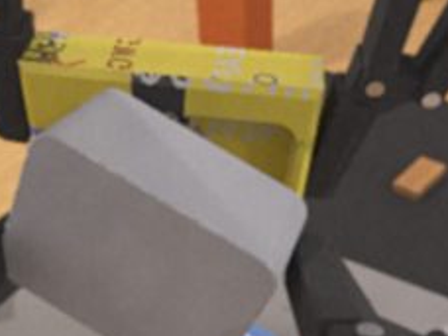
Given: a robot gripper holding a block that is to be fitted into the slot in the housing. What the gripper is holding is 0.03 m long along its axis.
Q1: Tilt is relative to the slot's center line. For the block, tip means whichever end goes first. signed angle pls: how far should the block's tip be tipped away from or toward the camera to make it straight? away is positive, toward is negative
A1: -9°

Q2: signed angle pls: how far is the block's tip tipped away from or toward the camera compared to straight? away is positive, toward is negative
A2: +9°

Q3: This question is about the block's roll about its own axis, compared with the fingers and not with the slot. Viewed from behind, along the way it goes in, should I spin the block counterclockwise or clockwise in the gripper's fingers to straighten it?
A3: counterclockwise

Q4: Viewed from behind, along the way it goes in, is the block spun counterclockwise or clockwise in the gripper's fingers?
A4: clockwise

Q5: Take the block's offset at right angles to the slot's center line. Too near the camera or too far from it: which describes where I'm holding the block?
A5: Too near the camera.

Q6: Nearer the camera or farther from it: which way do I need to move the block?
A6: Farther from it.

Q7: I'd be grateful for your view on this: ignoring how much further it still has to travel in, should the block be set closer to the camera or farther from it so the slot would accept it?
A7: farther

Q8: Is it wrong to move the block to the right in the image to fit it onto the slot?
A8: No

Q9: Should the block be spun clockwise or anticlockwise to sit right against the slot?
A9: anticlockwise

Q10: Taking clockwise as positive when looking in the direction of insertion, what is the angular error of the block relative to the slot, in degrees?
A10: 19°

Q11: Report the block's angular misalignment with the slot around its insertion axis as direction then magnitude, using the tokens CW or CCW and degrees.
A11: CW 19

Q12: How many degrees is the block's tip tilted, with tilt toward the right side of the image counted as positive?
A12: 16°

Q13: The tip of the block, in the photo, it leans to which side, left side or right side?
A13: right

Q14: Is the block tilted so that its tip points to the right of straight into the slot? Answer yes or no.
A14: yes
